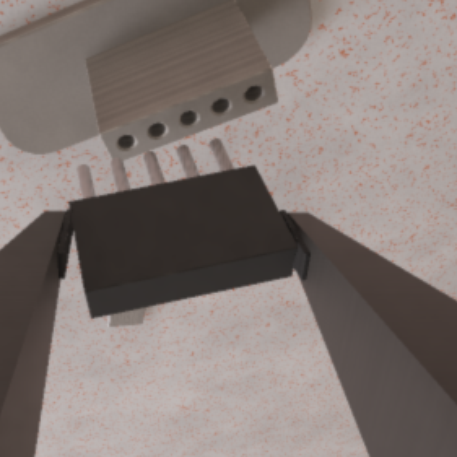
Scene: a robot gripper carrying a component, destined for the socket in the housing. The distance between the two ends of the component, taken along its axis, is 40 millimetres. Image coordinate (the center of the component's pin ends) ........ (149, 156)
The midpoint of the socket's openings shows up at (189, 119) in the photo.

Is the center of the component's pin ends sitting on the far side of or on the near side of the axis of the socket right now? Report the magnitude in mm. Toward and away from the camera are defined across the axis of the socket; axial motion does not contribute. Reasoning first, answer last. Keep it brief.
Leading end at (149, 156), socket at (189, 119)
Gap along the axis ≈ 6.2 mm
Pushed straight in, it lands at (145, 139)
Its miss has a component of 5.7 px to the far side
Scale that way ≈ 3.23 px/mm
Offset = 5.7 / 3.23 = 1.8 mm
So: Far side, 1.8 mm
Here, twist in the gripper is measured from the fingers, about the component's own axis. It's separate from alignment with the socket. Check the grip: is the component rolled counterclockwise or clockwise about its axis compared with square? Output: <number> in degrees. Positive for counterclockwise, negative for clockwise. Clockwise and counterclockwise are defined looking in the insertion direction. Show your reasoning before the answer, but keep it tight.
Across its leading end, its midline runs from (76, 170) to (221, 142)
Square in the fingers, that would run from (75, 164) to (220, 148)
So it's rolled about 6° counterclockwise
So: 6
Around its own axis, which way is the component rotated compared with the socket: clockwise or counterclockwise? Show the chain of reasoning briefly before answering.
Across its leading end, its midline runs from (76, 170) to (221, 142)
Matched to the socket, that would run from (82, 184) to (219, 128)
So it's rolled about 14° clockwise
So: Clockwise
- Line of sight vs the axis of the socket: 40°
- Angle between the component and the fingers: 22°
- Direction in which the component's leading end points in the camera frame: [-0.19, -0.73, 0.66]
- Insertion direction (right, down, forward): [-0.16, -0.76, 0.62]
